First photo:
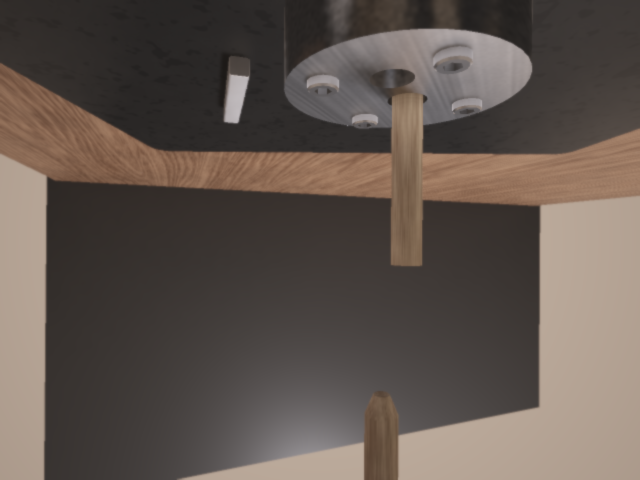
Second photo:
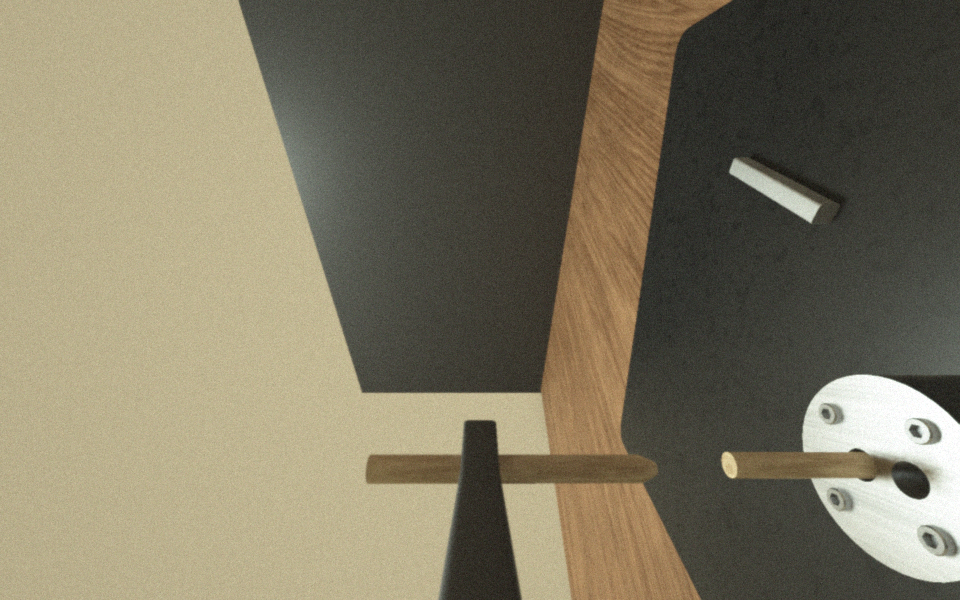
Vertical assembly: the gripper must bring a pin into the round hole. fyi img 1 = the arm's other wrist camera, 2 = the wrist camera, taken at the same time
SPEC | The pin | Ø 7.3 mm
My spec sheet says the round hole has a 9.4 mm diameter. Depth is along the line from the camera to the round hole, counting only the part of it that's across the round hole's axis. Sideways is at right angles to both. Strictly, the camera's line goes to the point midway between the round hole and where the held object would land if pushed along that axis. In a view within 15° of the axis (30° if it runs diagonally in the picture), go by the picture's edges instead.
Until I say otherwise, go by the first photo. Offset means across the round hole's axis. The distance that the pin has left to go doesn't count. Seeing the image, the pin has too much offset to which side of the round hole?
The left

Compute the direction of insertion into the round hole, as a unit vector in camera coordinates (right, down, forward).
[0.01, -1.00, 0.00]

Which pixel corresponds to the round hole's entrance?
(392, 79)

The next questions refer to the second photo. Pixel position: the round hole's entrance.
(910, 480)

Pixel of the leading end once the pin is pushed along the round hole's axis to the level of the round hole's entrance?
(901, 468)

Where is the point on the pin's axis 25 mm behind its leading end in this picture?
(562, 468)

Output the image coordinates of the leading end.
(654, 468)

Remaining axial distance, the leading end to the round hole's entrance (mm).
66.9 mm

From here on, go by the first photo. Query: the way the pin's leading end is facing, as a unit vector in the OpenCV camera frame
[0.01, -1.00, 0.01]

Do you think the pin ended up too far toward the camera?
No

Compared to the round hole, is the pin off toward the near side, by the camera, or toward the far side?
Toward the far side, 2.4 mm.

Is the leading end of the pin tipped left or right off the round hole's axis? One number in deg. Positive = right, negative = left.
0

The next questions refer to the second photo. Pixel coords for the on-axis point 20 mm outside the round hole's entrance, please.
(834, 480)

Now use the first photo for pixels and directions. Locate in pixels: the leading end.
(381, 394)

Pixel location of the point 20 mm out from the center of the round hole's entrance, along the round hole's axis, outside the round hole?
(391, 174)

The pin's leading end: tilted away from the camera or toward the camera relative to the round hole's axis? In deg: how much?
0 deg

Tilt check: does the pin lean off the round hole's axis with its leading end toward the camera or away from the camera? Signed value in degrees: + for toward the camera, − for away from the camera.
0

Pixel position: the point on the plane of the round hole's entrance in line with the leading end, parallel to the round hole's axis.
(383, 84)

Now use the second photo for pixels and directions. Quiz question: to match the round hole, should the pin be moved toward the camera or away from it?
Toward it
